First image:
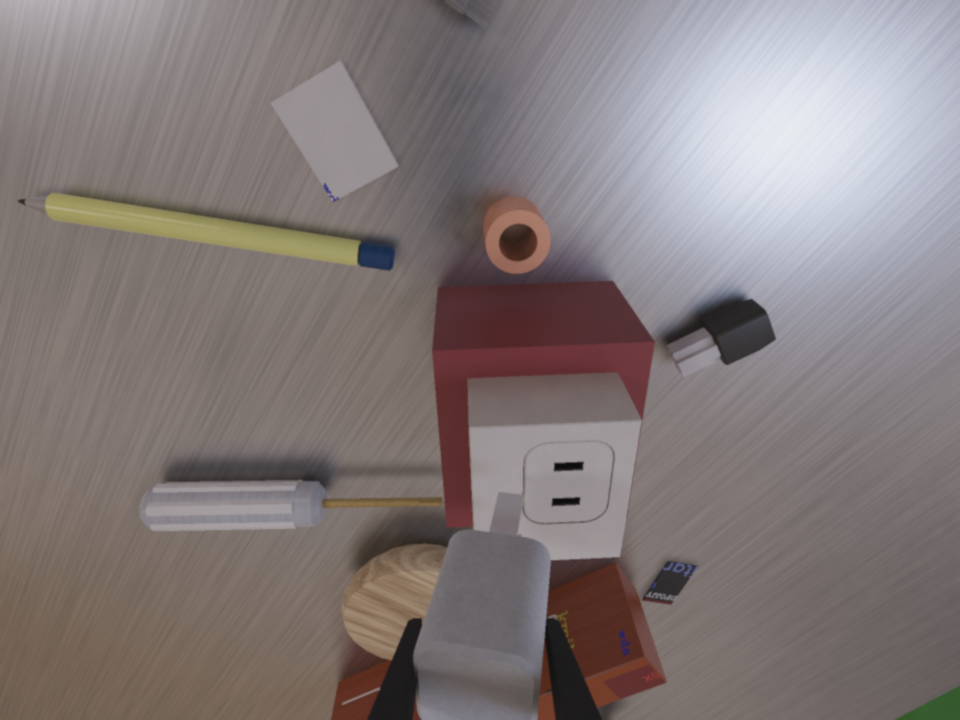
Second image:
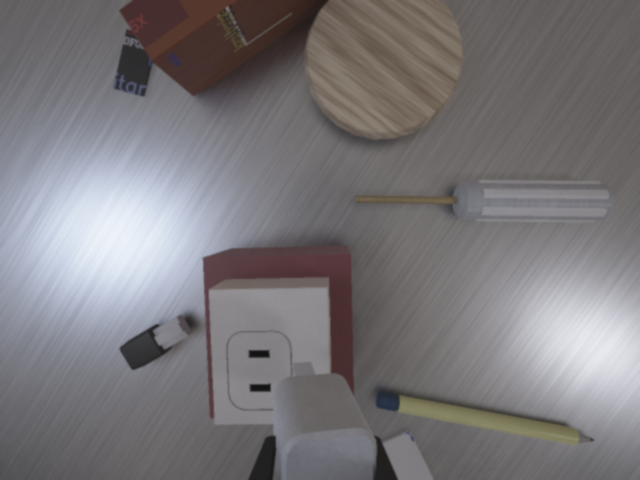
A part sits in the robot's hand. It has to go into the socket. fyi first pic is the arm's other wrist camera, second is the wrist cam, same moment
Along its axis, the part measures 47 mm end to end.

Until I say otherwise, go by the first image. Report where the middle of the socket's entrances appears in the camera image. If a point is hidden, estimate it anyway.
(567, 484)
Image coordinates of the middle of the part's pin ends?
(510, 514)
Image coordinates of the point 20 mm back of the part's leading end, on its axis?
(498, 577)
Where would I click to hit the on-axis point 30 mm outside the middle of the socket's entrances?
(591, 581)
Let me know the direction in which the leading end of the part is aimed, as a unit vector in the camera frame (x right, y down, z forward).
[0.18, -0.42, 0.89]
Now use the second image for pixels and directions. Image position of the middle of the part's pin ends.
(301, 381)
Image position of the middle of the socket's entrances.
(259, 370)
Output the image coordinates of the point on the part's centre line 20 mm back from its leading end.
(311, 415)
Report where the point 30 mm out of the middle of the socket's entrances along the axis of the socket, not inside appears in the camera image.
(240, 411)
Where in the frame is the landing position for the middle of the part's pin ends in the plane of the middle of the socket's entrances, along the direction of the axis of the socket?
(303, 370)
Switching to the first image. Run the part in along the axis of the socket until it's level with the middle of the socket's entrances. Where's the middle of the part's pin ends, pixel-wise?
(507, 487)
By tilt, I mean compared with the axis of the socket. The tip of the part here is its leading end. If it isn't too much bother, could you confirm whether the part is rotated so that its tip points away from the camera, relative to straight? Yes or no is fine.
Yes
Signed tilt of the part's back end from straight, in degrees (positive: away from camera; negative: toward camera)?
-7.2°
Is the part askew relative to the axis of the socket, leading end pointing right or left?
right
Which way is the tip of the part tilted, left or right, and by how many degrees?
Right, 11.4 degrees
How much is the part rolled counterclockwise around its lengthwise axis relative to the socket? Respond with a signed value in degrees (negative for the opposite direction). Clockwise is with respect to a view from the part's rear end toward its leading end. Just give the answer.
-1.6
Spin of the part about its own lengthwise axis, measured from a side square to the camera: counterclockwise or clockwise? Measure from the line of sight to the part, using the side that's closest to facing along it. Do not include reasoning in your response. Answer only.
counterclockwise
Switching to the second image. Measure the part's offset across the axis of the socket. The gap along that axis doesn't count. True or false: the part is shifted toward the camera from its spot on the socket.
True
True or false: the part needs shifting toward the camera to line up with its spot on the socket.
False
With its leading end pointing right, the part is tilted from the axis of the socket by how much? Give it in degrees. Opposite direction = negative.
-13.4
